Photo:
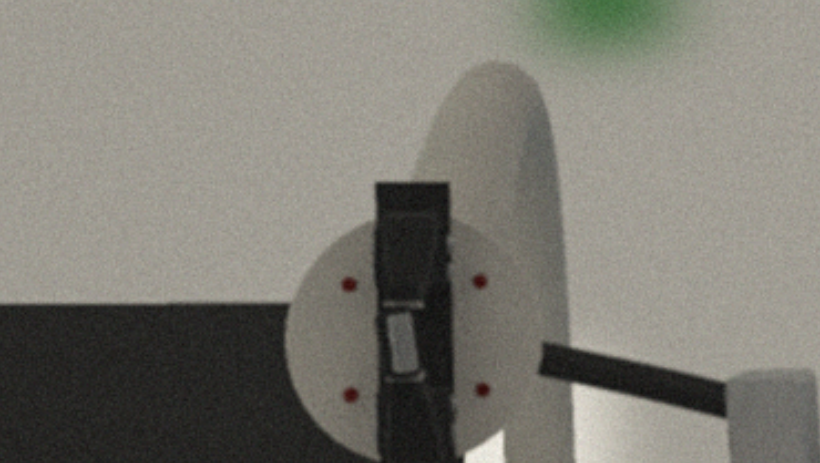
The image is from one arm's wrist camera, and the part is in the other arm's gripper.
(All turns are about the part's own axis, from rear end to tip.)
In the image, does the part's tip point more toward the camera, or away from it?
Toward

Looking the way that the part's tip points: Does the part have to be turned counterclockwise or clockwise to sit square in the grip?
Counterclockwise

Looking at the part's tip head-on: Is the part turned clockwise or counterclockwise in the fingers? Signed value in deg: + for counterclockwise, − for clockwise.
7

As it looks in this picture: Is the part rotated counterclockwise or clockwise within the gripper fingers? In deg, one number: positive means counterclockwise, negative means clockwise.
7

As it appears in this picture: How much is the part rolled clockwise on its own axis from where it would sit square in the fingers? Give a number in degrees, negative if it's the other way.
-7
